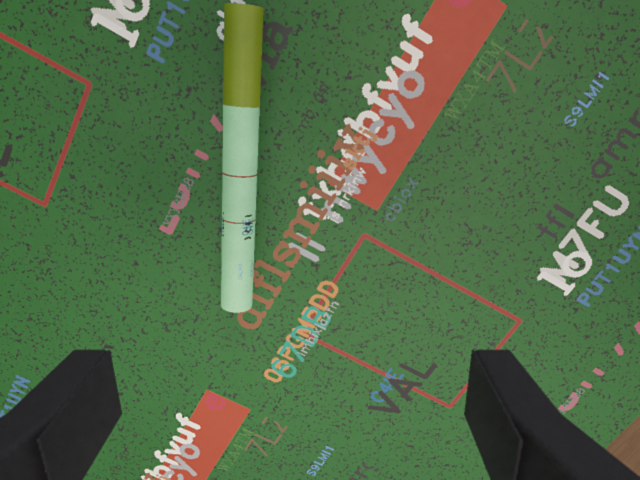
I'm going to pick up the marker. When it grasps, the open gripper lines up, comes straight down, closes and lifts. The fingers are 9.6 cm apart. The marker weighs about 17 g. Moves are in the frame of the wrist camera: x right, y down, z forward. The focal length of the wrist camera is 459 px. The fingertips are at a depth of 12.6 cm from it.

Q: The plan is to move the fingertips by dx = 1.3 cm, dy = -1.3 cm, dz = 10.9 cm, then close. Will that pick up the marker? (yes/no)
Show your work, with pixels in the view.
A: Open fingertips: [236, 290] and [424, 289]
Their height above the table: 0.9 cm
Way in: a finger hits the marker at [233, 311].
Answer: no

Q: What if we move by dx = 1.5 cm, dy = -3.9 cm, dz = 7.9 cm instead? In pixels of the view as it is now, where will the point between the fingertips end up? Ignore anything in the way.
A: [335, 239]

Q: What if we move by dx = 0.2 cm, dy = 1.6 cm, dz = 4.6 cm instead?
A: [305, 385]

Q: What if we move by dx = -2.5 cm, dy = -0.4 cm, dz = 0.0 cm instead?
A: [200, 369]

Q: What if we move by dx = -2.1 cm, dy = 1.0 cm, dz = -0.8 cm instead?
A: [207, 429]

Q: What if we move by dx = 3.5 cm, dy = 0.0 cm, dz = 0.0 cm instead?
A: [420, 382]

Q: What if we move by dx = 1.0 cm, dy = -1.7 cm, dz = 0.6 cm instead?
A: [327, 318]

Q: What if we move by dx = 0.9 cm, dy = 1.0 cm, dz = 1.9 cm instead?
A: [322, 395]
